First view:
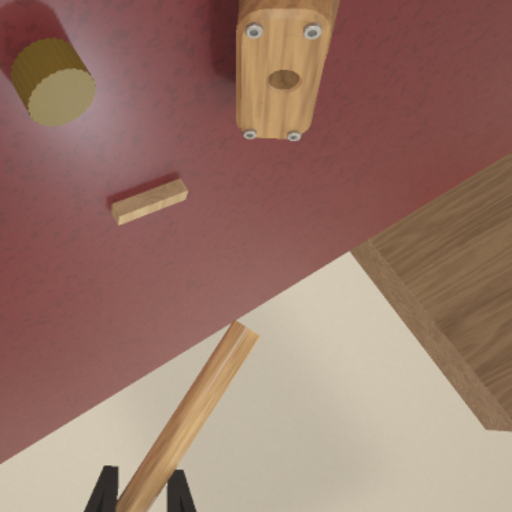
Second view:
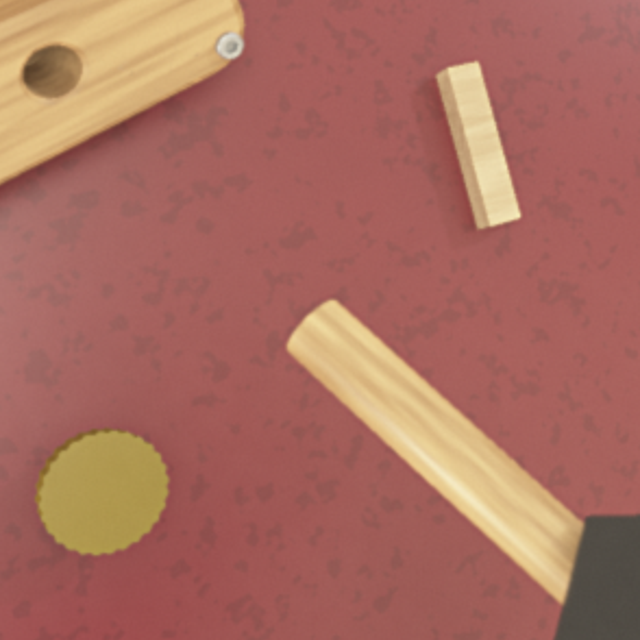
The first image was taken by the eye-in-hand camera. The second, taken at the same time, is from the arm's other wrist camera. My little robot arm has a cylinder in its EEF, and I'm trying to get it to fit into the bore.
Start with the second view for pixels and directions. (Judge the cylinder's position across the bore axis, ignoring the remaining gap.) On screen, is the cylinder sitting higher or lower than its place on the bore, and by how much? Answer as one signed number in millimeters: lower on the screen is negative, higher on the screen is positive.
-4.1 mm

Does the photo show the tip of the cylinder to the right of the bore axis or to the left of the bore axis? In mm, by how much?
Right, 0.4 mm

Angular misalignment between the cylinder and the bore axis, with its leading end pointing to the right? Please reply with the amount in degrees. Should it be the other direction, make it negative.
-13

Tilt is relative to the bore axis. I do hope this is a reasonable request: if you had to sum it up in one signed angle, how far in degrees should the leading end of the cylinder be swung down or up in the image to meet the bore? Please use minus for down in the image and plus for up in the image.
-25°

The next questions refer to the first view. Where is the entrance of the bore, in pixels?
[283, 82]

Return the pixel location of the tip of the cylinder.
[247, 328]

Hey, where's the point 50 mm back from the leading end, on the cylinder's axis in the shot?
[149, 479]

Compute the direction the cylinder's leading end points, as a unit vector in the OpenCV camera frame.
[0.55, -0.84, 0.05]

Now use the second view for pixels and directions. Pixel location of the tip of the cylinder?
[312, 325]

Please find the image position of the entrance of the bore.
[55, 73]

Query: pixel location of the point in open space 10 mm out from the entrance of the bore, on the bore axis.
[78, 94]

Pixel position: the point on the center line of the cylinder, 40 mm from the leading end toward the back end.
[540, 534]

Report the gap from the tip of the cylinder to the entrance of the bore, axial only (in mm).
83.6 mm

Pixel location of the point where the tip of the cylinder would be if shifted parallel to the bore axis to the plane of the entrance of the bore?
[63, 93]

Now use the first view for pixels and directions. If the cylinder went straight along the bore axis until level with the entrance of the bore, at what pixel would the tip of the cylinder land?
[270, 81]
